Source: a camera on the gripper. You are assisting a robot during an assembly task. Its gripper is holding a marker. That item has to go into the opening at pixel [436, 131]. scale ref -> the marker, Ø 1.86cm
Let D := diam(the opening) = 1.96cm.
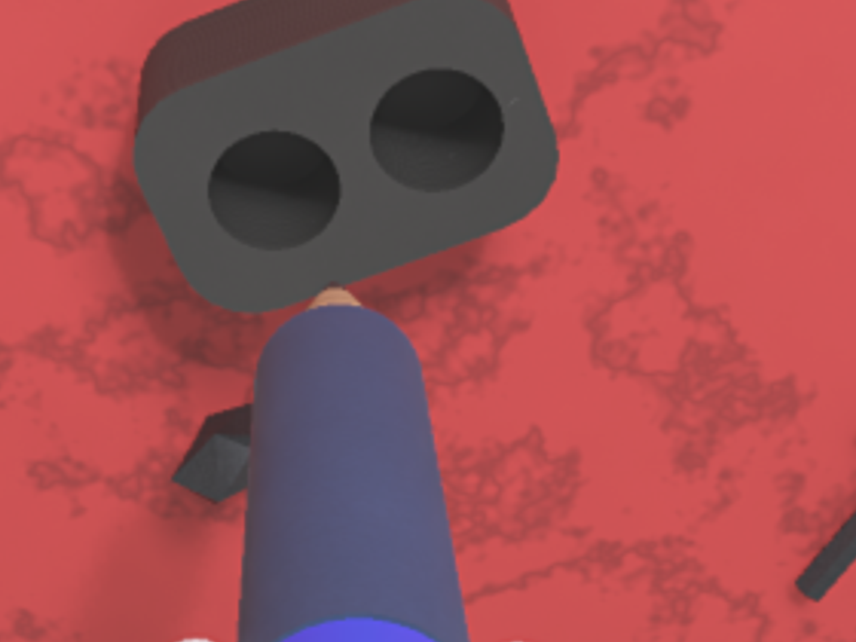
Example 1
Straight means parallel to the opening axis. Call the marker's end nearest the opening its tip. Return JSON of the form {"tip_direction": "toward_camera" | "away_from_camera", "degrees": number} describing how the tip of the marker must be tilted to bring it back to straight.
{"tip_direction": "toward_camera", "degrees": 12}
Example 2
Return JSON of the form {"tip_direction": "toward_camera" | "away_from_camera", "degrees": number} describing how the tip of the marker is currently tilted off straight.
{"tip_direction": "away_from_camera", "degrees": 12}
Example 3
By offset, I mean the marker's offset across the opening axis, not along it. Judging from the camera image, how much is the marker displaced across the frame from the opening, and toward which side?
17.2 mm toward the left
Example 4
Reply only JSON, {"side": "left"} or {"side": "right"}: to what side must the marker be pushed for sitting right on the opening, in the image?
{"side": "right"}
